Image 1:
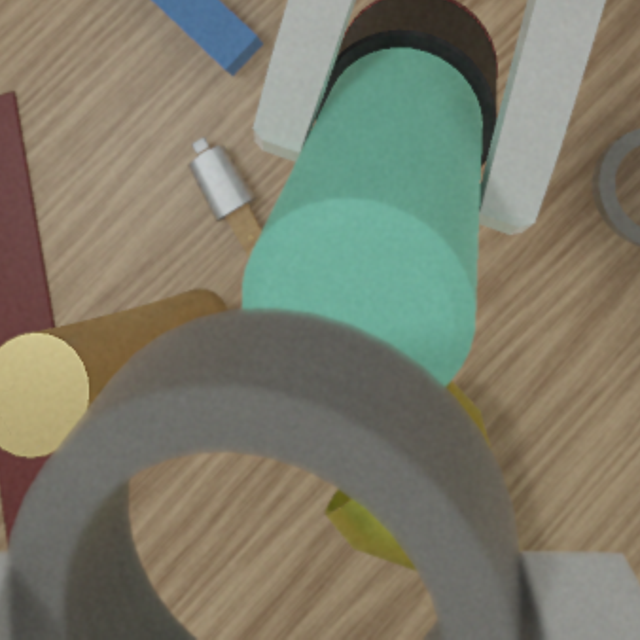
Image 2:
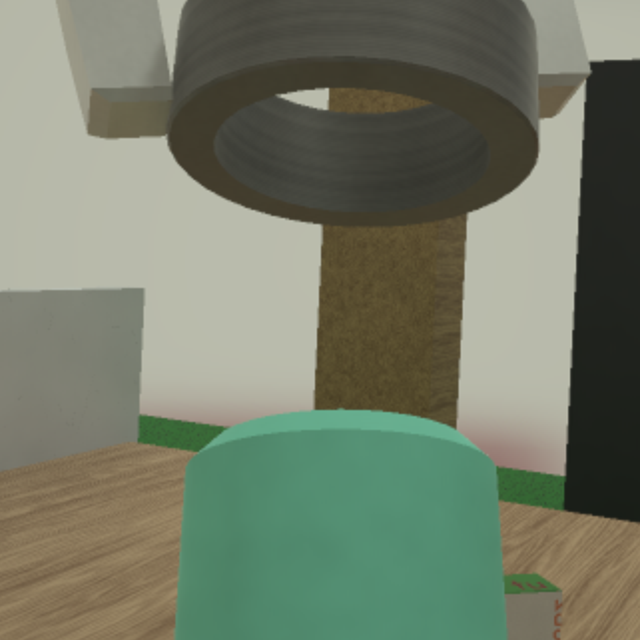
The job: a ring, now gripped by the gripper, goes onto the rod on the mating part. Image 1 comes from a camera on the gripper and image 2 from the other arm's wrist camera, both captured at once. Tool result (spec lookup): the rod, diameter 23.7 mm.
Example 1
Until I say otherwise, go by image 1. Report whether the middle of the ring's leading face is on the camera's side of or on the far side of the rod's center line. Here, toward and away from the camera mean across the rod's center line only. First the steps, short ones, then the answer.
Image 1: leading end at (286, 525), rod at (353, 319)
Image 2: leading end at (351, 157), rod at (340, 448)
Let g be the gap along the axis, d the offset away from image 1's camera, and s the offset to the right in image 1
s ≈ -1.0 mm
In image 1 it looks 15.0 mm out along the axis: 0.53 g + 0.85 d + 0.01 s = 15.0
In image 2 it looks 25.6 mm out along the axis: 0.96 g - 0.27 d + 0.01 s = 25.6
Solving: g = 26.9 mm, d = 0.9 mm
=> Far side

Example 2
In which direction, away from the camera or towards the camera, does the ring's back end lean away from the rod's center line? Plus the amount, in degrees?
6° towards

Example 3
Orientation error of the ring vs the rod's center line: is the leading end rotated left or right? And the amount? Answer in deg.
2° right
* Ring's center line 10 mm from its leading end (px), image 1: (251, 626)
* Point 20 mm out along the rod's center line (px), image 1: (318, 456)
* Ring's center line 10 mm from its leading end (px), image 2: (356, 60)
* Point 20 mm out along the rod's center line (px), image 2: (340, 220)
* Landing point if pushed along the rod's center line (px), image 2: (353, 452)
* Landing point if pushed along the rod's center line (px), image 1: (341, 324)
